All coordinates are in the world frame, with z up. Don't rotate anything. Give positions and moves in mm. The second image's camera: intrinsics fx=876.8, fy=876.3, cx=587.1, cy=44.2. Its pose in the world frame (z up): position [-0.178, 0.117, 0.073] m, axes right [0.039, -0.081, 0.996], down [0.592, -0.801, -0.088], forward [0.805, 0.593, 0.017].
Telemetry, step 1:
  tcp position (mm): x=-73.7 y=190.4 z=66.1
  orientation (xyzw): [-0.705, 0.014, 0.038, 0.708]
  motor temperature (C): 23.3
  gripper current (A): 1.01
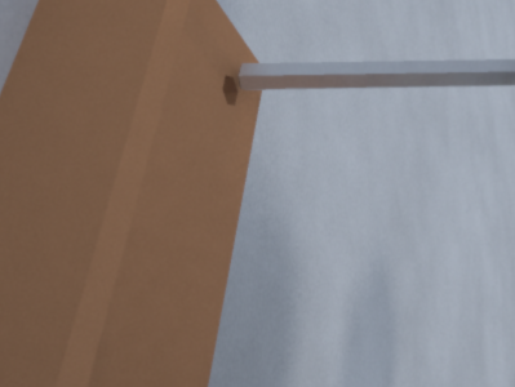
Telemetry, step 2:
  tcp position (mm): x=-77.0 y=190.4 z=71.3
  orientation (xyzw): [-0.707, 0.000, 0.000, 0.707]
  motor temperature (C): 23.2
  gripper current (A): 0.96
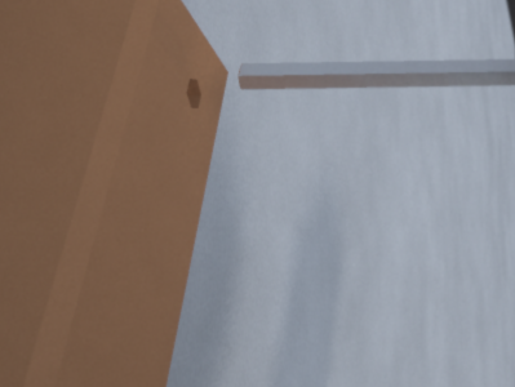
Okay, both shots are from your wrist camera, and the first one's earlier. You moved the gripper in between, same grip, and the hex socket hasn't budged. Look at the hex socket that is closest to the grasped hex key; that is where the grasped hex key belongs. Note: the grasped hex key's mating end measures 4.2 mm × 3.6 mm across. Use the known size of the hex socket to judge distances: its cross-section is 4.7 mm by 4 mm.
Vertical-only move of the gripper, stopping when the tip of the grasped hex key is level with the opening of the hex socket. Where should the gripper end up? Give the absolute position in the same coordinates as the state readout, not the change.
x=-77.0 y=190.4 z=64.9
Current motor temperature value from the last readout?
23.2 C
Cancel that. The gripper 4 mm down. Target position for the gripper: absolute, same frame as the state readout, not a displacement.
x=-77.0 y=190.4 z=67.3
